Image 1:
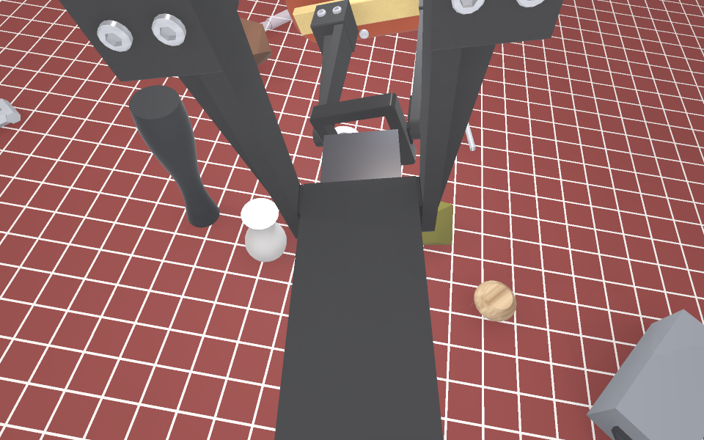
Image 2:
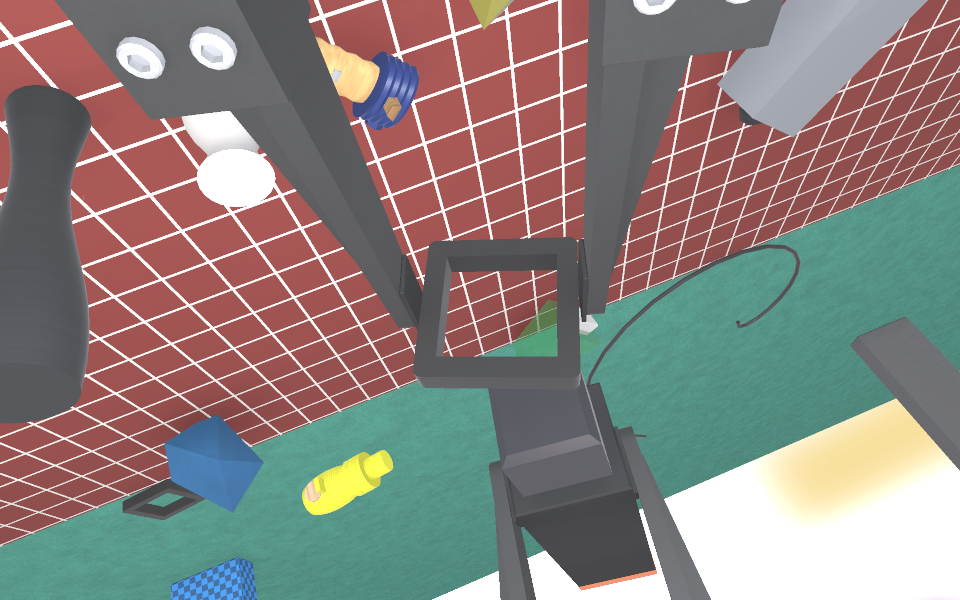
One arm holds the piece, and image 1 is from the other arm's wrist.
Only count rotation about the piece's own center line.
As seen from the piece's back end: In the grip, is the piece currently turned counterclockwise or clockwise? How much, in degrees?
4° clockwise

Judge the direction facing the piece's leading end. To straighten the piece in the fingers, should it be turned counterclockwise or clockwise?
Clockwise
